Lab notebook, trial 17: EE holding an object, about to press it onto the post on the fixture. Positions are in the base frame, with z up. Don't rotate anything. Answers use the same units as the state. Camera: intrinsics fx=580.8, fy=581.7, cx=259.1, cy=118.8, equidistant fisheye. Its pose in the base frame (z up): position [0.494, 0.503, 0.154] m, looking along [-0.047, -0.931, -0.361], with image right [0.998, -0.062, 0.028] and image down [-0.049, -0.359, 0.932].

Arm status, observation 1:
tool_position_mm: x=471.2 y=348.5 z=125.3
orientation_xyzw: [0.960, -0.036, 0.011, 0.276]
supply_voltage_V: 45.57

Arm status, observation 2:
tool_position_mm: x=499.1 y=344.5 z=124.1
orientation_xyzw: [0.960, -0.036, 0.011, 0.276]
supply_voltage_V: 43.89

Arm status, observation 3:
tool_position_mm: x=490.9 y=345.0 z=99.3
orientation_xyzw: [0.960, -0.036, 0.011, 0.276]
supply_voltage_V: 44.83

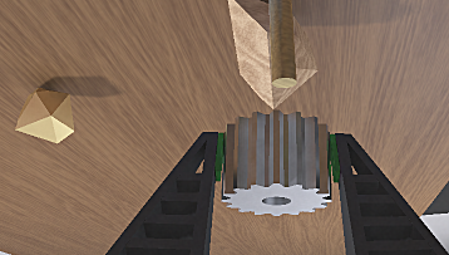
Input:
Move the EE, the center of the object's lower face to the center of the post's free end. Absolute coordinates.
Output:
x=493.9 y=347.5 z=84.8
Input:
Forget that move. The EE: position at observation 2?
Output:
x=499.1 y=344.5 z=124.1
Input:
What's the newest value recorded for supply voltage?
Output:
44.83 V
